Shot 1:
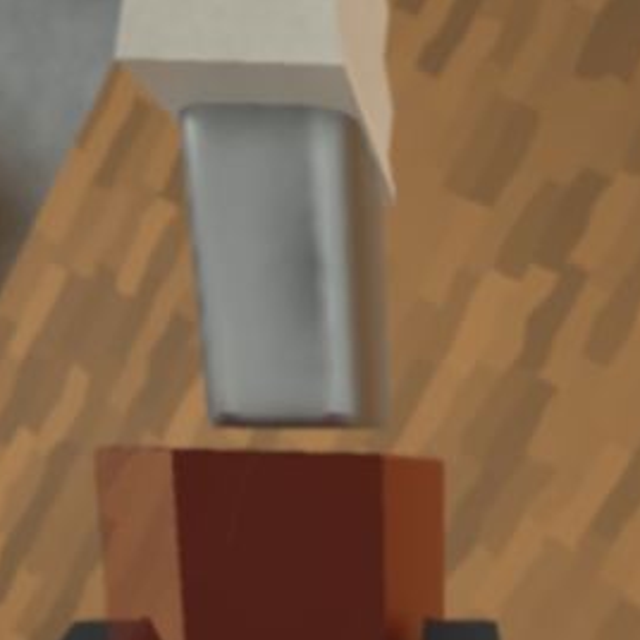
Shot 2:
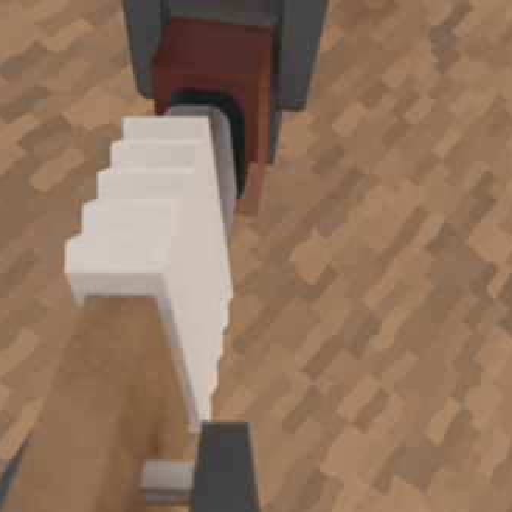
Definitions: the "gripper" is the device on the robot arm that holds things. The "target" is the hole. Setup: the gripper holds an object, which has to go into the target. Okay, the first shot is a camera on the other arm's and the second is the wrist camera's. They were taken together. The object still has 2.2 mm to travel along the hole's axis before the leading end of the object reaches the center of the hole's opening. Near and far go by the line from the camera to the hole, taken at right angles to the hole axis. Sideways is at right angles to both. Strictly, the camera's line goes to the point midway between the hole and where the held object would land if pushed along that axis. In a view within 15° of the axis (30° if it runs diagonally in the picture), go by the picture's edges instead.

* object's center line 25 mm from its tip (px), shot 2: (183, 226)

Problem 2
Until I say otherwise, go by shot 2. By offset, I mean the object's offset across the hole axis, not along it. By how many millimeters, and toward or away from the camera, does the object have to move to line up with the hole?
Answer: 0.8 mm toward the camera.

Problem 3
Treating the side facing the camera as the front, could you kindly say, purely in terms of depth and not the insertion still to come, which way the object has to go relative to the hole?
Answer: Toward the front
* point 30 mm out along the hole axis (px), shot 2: (181, 237)
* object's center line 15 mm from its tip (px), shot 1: (296, 247)
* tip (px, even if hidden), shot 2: (202, 157)
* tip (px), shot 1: (309, 428)

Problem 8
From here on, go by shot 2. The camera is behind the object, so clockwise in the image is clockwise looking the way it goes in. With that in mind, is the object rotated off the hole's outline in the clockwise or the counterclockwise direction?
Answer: It's rotated off in the counterclockwise direction.

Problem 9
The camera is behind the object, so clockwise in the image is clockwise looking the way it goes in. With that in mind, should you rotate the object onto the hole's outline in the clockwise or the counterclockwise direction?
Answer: Rotate it in the clockwise direction.
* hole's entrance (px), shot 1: (299, 453)

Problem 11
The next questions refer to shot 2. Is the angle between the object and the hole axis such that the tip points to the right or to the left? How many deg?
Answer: 1 degree left

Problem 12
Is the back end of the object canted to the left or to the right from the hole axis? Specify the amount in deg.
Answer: 1 degree right
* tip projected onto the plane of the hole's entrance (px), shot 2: (204, 152)
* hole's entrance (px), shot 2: (207, 150)
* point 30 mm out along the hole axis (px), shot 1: (286, 81)
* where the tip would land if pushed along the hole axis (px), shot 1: (310, 453)
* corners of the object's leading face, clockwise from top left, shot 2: (163, 105), (225, 105), (237, 203), (182, 203)

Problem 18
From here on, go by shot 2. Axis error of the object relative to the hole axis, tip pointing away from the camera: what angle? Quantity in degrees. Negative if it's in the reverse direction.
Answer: 3

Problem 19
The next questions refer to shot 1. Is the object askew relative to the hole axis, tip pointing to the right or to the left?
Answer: right
